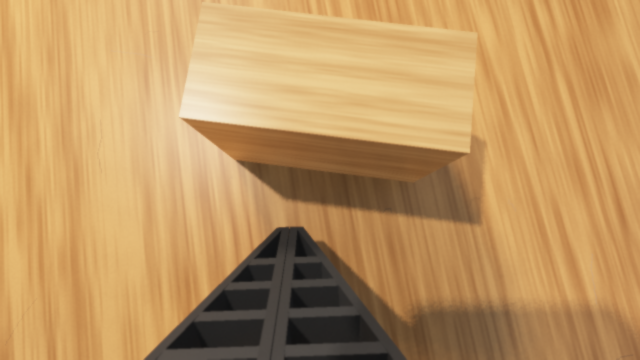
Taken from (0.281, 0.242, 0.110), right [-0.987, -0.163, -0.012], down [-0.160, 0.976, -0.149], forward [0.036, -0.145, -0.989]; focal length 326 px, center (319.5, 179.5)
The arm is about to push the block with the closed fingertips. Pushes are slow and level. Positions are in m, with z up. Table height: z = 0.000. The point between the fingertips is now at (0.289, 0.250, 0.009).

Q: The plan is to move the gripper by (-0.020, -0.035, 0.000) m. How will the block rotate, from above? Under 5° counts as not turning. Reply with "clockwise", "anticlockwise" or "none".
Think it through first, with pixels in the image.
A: The push goes from (292, 249) to (373, 151).
In the image, it goes mostly up.
The center of mass is at (328, 110). Projected to the push's height, it's at (328, 124).
The push's line passes right of the center of mass.
Pushing up, right of the center of mass, turns it counterclockwise.
Answer: anticlockwise
